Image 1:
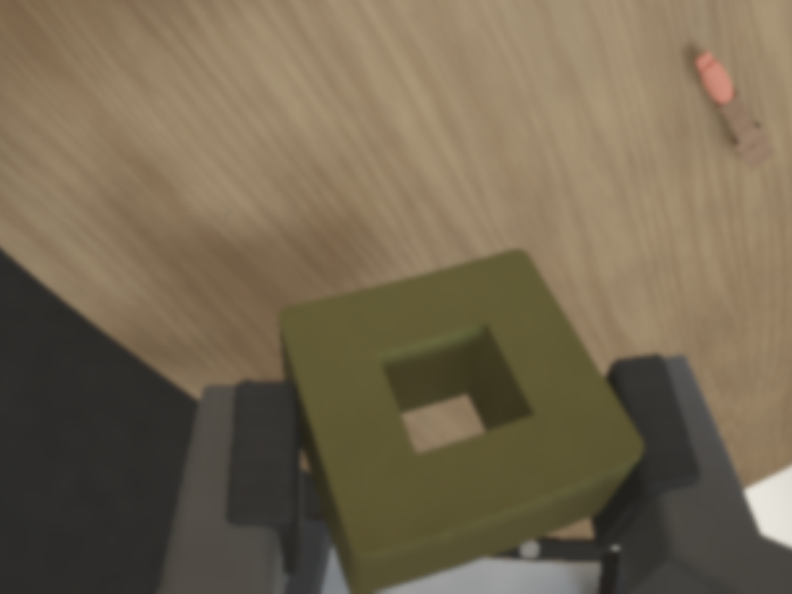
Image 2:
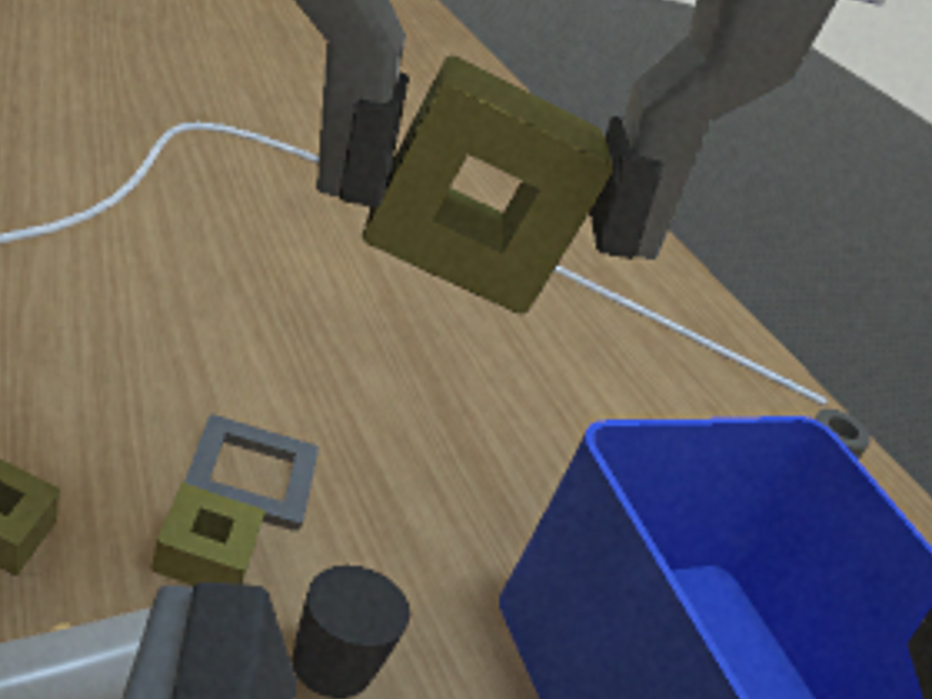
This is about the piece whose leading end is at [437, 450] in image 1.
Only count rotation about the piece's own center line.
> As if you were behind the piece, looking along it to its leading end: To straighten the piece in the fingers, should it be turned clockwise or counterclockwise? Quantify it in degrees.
clockwise, 15.2°
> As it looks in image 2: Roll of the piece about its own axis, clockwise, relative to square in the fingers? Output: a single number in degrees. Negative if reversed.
15.2
